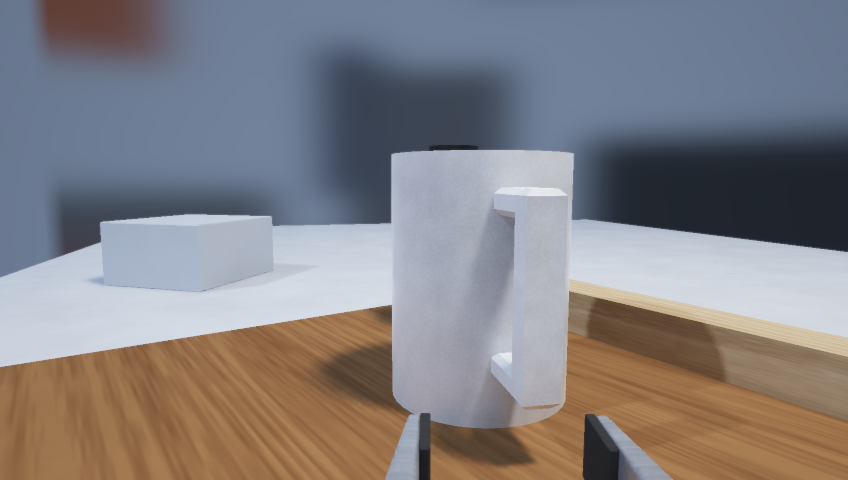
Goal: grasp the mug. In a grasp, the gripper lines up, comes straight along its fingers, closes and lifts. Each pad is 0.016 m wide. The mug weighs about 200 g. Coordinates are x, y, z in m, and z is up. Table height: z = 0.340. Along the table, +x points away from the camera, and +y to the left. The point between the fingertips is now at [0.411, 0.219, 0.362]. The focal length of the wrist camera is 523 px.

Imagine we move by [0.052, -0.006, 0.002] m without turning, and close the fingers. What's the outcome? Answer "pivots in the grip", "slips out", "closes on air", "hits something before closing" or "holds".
holds
